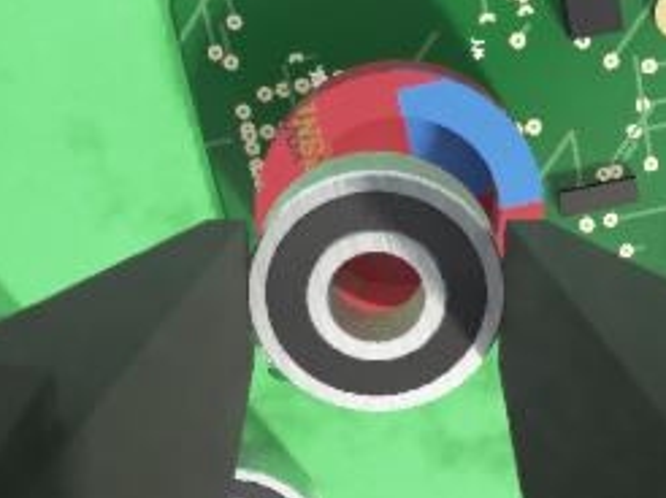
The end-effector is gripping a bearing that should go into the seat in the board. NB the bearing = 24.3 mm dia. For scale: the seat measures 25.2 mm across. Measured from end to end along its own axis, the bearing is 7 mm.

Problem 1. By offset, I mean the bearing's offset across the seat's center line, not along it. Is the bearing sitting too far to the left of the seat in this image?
Yes

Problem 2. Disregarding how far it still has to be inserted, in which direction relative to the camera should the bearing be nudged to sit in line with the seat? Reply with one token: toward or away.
away

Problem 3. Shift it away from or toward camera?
Away

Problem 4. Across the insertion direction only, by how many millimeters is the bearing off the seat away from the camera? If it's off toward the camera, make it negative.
-3 mm
